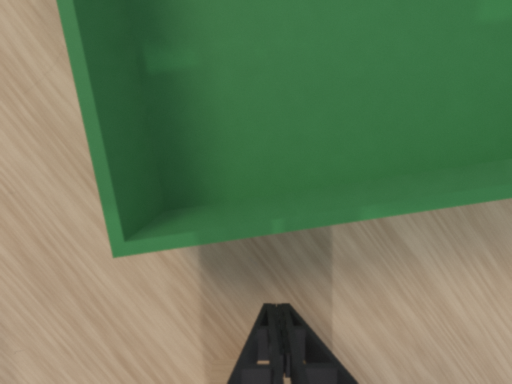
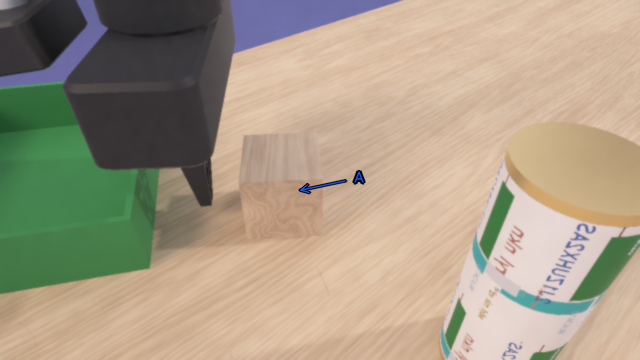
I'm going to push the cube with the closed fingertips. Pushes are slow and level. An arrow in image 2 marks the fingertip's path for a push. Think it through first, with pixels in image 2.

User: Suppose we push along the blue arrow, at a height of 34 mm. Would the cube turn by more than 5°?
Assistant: Center of mass: (282, 185)
Path: (345, 180) to (300, 190)
Looking along the push, its line passes 17 mm left of the center of mass.
Pushing on the left turns it clockwise.
Answer: Yes
